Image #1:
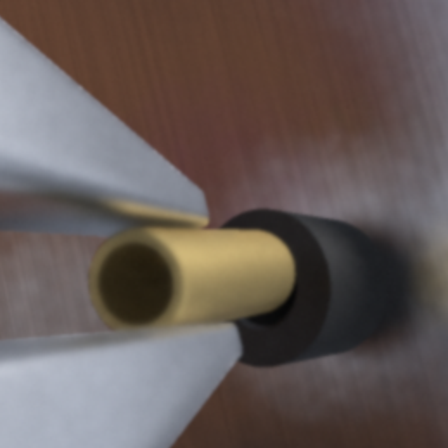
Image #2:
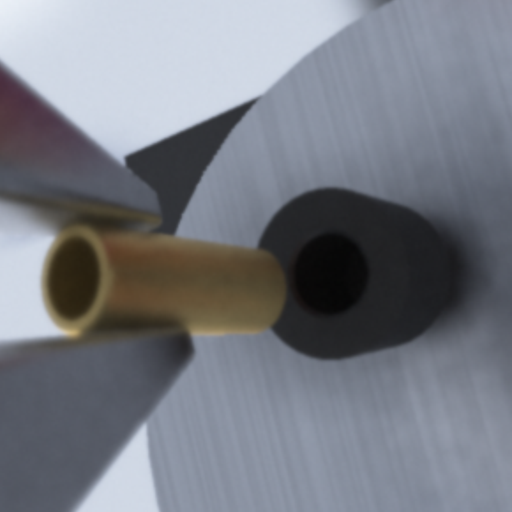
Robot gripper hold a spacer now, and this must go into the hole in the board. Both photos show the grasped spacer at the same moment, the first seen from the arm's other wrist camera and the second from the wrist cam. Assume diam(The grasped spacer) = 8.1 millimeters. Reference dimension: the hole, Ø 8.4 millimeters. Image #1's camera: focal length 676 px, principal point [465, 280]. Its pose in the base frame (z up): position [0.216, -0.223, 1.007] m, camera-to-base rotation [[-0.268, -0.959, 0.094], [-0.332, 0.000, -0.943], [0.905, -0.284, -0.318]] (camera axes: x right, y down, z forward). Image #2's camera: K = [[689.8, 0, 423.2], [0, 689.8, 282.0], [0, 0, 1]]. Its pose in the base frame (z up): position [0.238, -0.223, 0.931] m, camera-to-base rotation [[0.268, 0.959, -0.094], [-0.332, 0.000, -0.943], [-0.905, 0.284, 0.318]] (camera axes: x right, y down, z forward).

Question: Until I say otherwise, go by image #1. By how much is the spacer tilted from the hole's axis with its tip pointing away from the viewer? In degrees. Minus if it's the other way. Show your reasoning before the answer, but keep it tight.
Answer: If it were straight, the spacer would be seen about 37° from end-on
It's seen about 27° from end-on
Its back end leans 37 - 27 = 10° toward the viewer, so its tip points away from the viewer
So: 10
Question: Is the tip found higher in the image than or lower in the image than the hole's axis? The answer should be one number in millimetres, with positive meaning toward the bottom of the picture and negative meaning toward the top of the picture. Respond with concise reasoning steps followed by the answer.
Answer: Tip at [255, 271], hole at [261, 288]
Gap along the axis ≈ 6.8 mm
Pushed straight in, it lands at [295, 272]
Its miss has a component of 15.4 px toward the top of the picture
Scale that way ≈ 9.15 px/mm
Offset = 15.4 / 9.15 = 1.7 mm
So: -1.7
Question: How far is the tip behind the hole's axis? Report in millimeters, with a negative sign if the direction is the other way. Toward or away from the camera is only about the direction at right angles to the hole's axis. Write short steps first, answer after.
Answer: Image #1: tip at [255, 271], hole at [261, 288]
Image #2: tip at [252, 291], hole at [327, 273]
Let g be the gap along the axis, d the offset away from image #1's camera, and s the offset downward in image #1
s ≈ -1.7 mm
In image #1 it looks 0.5 mm out along the axis: 0.59 g + 0.81 d + 0.01 s = 0.5
In image #2 it looks 7.0 mm out along the axis: 0.46 g - 0.89 d + 0.02 s = 7.0
Solving: g = 6.9 mm, d = -4.4 mm
So: -4.4
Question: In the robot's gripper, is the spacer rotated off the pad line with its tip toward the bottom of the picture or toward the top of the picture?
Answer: up
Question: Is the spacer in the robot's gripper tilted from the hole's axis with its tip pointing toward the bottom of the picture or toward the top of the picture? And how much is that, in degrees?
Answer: up, 3°
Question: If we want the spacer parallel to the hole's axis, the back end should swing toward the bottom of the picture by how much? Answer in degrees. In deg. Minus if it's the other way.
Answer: -3
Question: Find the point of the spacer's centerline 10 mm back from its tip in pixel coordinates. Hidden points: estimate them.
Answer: [199, 277]
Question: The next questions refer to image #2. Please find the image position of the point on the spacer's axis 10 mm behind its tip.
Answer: [166, 284]
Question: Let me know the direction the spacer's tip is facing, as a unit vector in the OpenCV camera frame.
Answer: [0.48, 0.06, 0.87]
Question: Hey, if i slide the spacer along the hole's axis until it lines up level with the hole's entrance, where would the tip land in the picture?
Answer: [289, 290]
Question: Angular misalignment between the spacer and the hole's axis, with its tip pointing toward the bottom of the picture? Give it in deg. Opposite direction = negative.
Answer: 3
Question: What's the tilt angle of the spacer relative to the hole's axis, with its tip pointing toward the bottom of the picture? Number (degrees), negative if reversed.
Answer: 3
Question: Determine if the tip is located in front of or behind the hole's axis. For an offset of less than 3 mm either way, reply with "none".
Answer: behind
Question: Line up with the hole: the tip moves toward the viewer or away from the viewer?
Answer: toward
